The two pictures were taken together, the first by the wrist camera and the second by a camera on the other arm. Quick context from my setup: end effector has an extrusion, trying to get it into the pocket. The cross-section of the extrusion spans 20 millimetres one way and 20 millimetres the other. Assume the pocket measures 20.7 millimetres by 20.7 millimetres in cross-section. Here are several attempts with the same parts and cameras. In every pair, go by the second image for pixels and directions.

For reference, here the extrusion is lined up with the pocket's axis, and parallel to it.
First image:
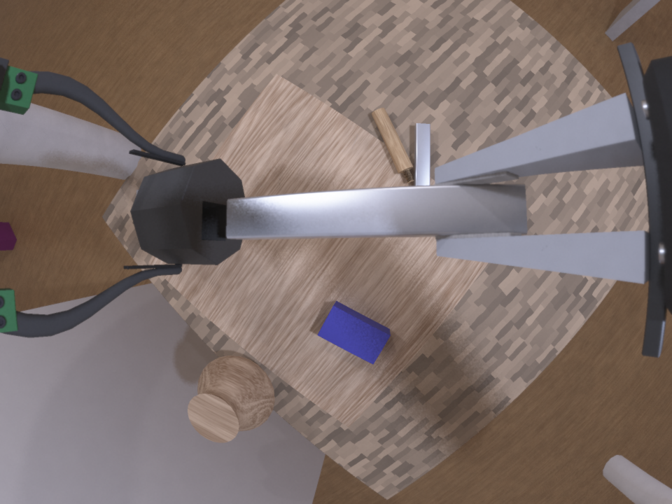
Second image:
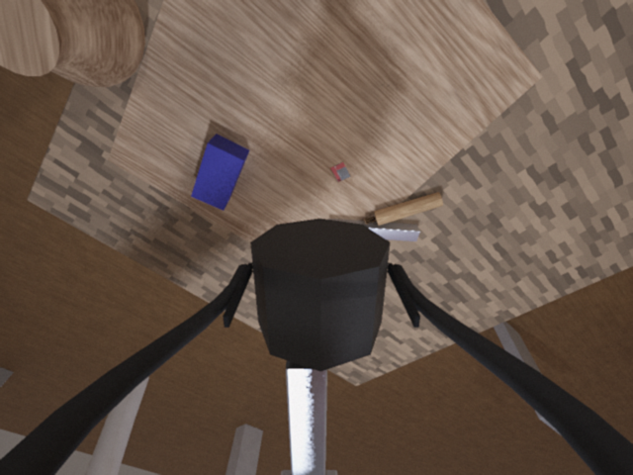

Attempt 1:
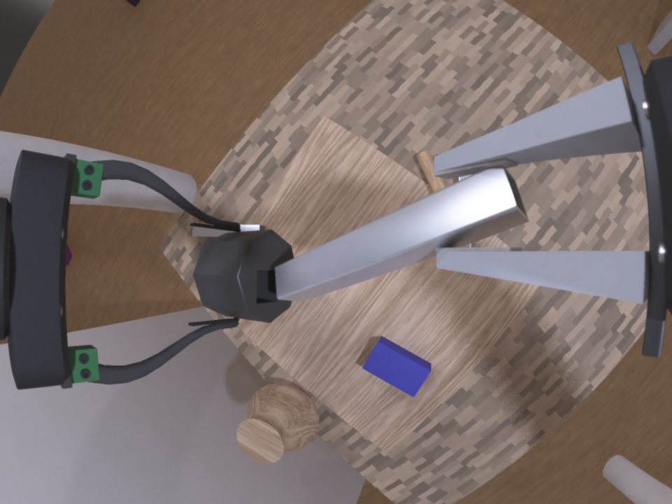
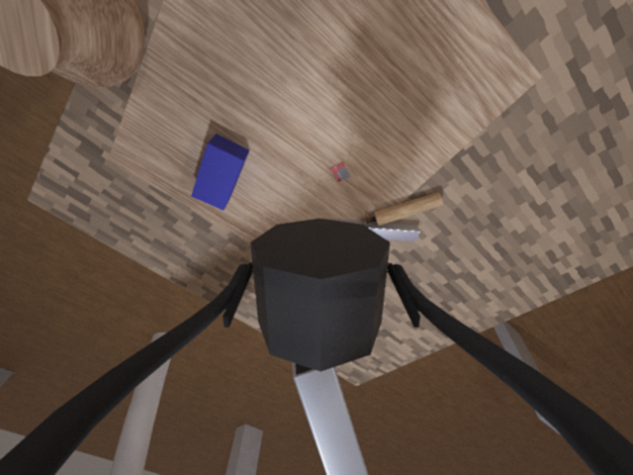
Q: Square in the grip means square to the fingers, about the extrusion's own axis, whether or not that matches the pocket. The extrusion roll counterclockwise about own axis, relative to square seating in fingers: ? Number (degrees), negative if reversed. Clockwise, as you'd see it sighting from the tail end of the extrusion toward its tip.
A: -9.9
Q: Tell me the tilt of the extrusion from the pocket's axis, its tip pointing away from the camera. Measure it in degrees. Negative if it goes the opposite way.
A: 14.2
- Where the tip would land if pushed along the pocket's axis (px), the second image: [311, 329]
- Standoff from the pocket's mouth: 19 mm

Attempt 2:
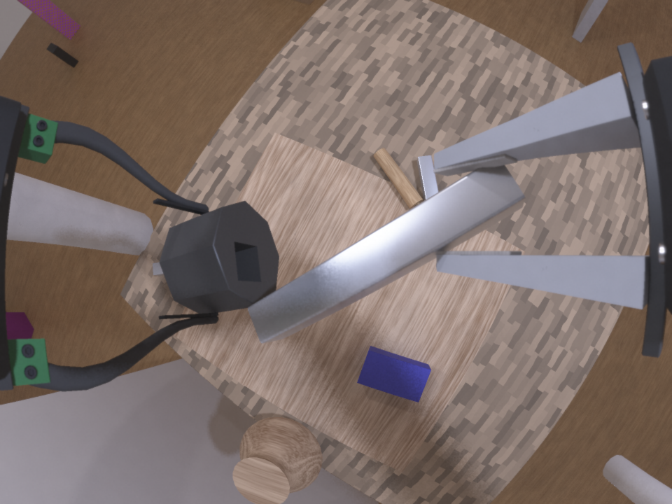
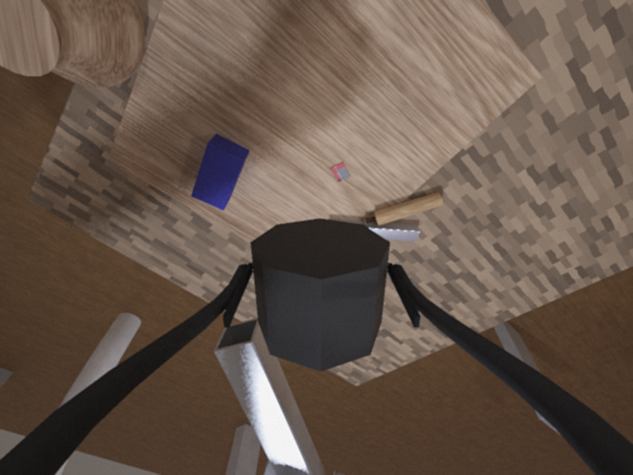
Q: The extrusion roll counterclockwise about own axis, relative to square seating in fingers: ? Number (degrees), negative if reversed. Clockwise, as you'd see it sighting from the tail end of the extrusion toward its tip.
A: -5.5
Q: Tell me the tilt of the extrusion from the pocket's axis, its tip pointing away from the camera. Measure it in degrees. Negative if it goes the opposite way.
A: 7.0
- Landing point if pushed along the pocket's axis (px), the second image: [237, 324]
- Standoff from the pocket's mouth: 5 mm
